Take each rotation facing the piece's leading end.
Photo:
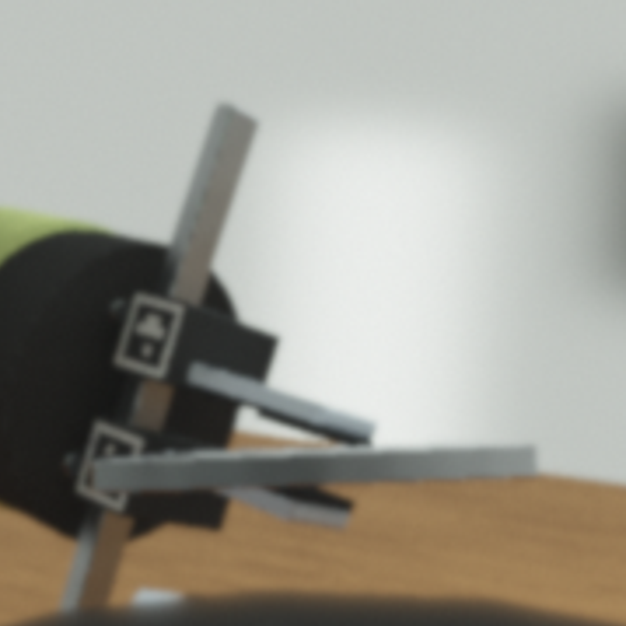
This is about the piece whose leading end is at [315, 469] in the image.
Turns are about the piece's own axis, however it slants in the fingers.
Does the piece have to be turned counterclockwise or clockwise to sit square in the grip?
Clockwise
